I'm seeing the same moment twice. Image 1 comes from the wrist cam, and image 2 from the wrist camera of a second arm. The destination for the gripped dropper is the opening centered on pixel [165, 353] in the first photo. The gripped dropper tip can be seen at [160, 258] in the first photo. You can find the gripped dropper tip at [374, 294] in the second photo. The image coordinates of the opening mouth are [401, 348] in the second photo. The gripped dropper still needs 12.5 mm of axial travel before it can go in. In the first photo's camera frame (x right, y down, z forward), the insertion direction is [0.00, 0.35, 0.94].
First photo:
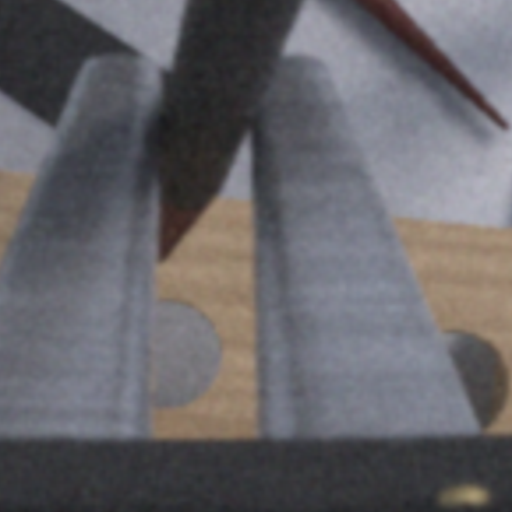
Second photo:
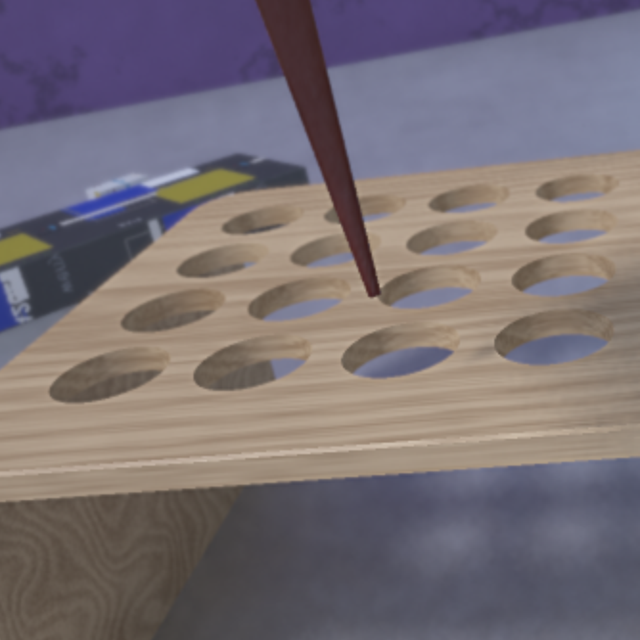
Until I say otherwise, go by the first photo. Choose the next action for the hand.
Swing the gripped dropper's back end 4.5 degrees left, pivoting on its tip. Move the gripped dropper 11.3 mm down in the image. Then guide it straight in.
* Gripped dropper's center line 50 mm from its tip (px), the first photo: [186, 178]
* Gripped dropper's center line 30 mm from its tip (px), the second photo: [292, 30]
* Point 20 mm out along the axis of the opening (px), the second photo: [369, 201]
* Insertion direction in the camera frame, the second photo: [0.13, 0.91, 0.39]
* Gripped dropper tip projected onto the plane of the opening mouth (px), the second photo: [395, 391]
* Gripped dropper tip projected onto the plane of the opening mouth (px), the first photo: [162, 272]
